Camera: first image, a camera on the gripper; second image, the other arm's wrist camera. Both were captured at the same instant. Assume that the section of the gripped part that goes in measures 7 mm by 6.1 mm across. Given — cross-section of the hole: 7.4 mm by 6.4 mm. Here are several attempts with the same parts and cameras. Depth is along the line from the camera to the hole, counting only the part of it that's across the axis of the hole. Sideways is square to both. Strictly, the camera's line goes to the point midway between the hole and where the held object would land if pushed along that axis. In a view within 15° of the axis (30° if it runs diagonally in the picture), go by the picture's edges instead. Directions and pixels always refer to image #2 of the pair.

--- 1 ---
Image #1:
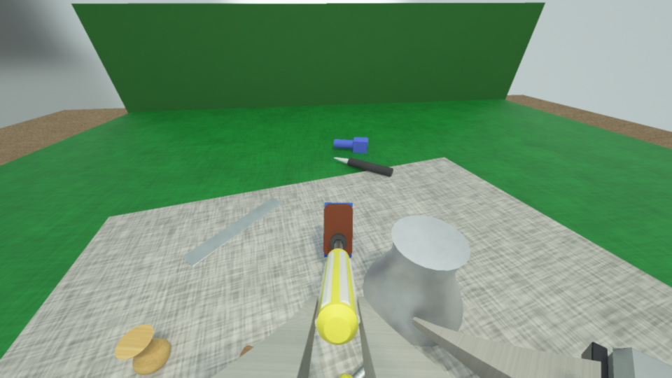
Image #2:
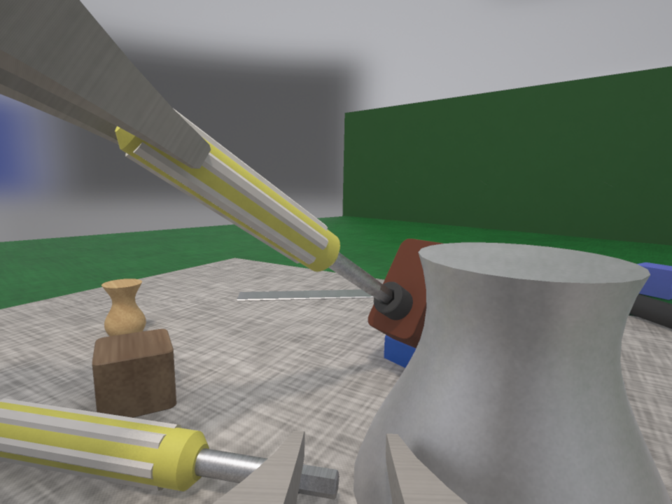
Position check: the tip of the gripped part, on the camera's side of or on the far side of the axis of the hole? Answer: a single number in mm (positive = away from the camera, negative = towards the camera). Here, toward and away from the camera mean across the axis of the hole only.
0
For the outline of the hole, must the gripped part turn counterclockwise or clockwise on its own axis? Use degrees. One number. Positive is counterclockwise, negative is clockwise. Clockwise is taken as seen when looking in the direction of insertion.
0
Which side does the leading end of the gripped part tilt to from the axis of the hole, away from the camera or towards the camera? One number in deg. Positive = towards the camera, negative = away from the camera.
0
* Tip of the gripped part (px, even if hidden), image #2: [386, 296]
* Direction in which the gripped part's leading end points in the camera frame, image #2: [0.64, 0.45, 0.63]
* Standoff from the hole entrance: 0 mm

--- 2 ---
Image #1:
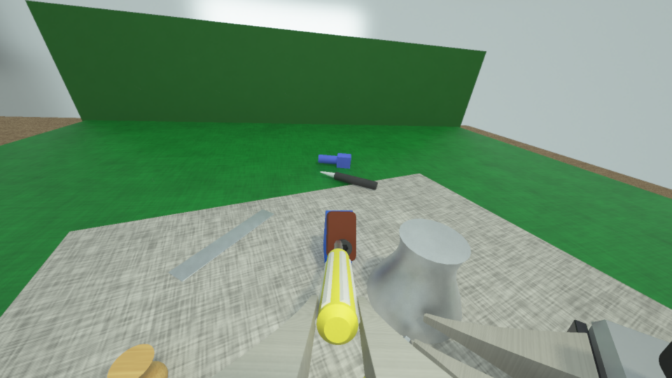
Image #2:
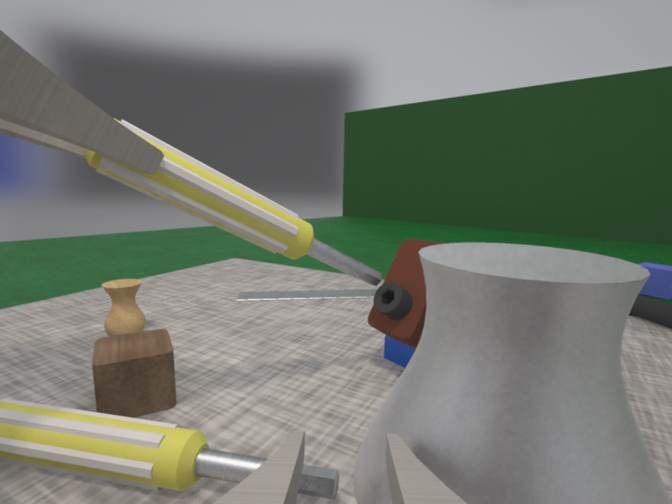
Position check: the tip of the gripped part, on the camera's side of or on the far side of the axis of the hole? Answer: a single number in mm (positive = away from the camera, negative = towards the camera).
7
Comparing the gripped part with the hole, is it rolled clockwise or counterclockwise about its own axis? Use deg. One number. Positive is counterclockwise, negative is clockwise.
0
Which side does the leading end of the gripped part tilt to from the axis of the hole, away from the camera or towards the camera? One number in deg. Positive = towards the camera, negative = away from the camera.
7
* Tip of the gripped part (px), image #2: [377, 279]
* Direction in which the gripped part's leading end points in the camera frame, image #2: [0.76, 0.39, 0.53]
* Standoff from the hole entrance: 4 mm

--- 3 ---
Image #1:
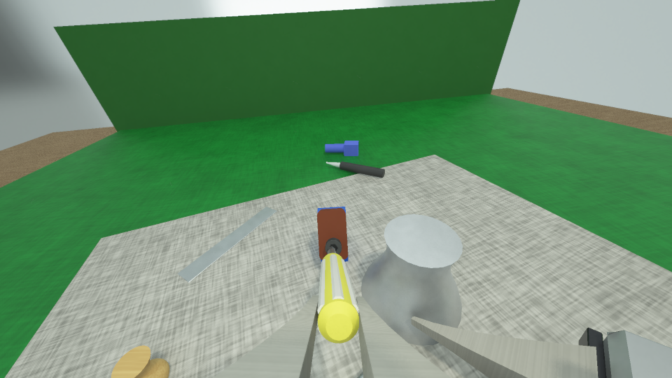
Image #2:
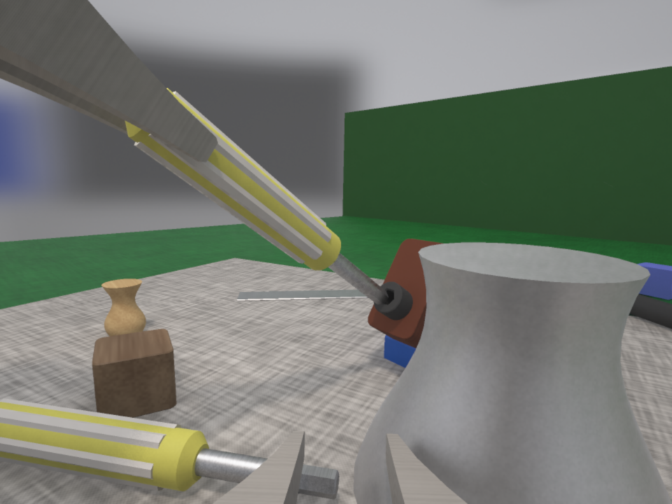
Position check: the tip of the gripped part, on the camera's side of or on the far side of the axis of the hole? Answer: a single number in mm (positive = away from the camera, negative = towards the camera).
2
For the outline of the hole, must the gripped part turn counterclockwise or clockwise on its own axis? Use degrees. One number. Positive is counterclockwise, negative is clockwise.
-19
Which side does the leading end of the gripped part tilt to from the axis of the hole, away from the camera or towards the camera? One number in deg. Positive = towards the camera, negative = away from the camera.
-2
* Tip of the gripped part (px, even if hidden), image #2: [382, 298]
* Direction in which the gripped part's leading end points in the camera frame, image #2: [0.59, 0.48, 0.65]
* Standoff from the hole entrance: 0 mm

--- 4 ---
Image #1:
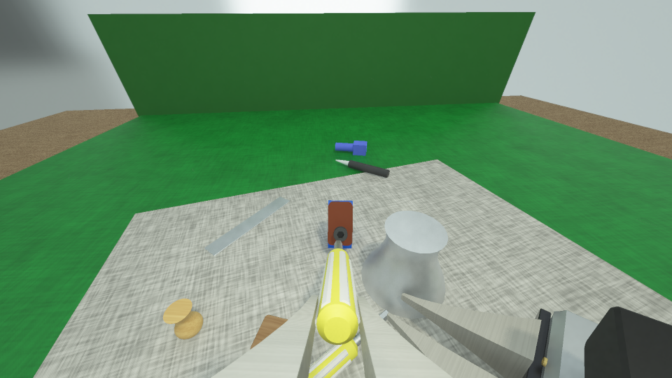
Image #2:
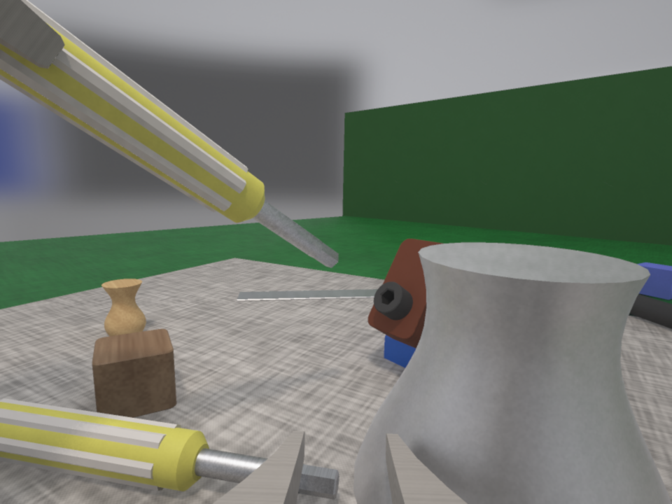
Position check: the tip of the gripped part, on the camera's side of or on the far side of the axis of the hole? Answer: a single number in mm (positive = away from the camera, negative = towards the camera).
2
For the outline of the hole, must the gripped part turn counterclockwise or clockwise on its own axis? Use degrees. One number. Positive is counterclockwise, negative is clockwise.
0
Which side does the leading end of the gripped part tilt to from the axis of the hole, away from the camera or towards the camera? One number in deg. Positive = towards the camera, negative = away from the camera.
0
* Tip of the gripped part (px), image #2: [332, 260]
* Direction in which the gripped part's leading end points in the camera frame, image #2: [0.64, 0.45, 0.63]
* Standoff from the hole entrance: 35 mm

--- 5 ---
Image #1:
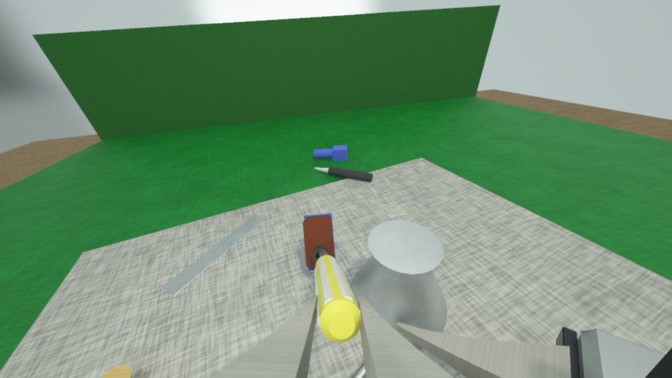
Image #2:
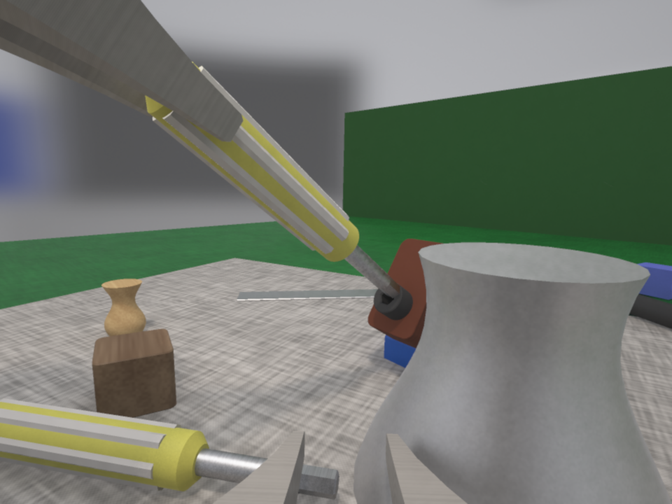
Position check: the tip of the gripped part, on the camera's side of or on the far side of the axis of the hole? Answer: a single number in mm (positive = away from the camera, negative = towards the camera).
-2
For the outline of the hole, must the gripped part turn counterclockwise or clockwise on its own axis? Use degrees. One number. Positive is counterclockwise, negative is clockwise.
7
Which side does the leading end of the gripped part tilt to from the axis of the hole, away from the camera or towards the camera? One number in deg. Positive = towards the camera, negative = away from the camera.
-4
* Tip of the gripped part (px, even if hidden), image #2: [393, 291]
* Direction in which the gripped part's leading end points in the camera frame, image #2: [0.56, 0.48, 0.68]
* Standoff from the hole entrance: 1 mm
